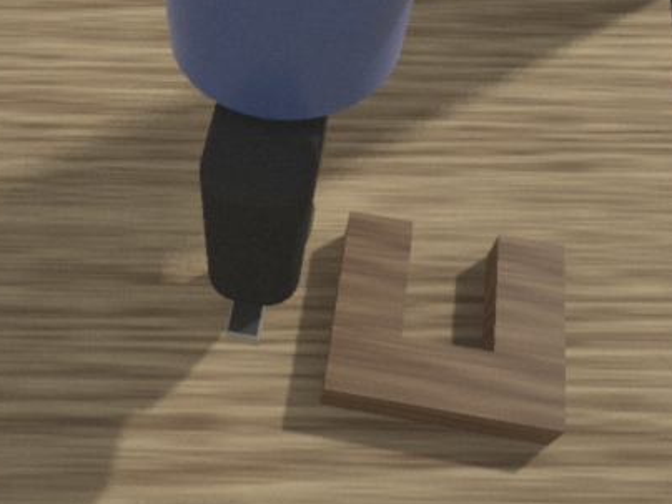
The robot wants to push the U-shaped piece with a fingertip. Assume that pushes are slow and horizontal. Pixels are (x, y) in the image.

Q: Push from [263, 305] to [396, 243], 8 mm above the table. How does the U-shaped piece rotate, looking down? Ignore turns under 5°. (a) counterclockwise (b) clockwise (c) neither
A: b
